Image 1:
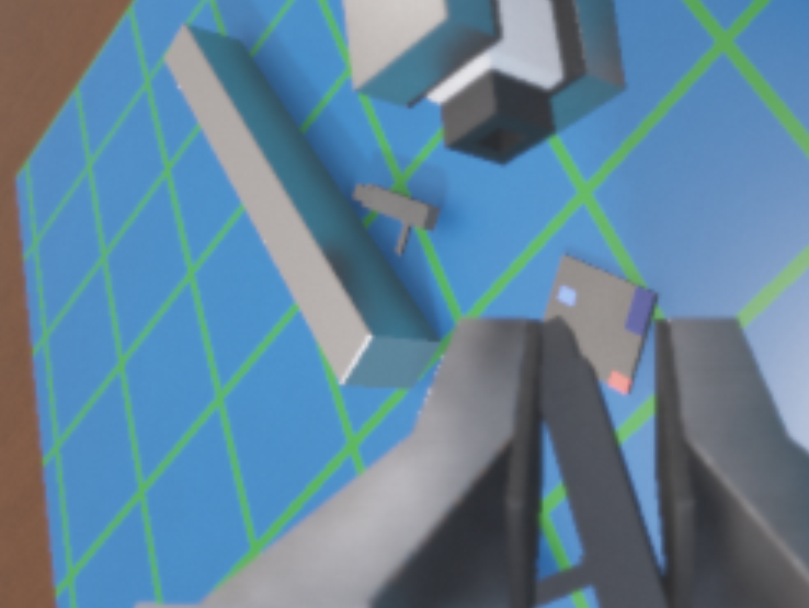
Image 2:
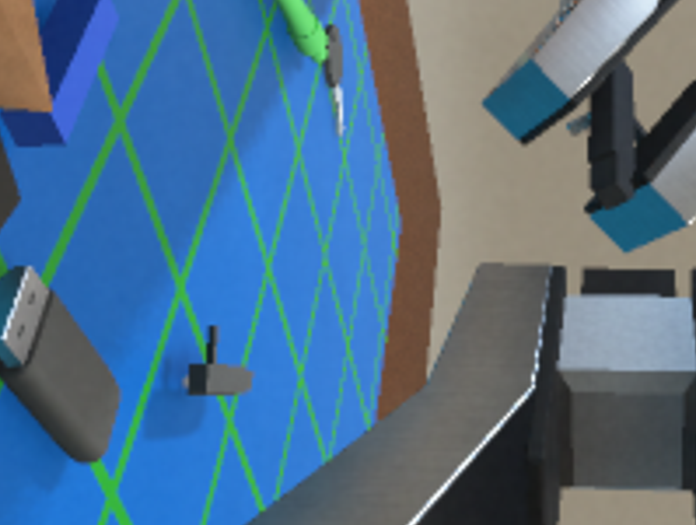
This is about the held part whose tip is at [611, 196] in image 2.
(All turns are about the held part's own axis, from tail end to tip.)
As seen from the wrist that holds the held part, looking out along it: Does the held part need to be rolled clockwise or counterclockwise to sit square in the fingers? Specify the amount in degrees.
16° clockwise
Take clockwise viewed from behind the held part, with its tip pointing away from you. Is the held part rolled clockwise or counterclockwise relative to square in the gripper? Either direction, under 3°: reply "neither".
Counterclockwise
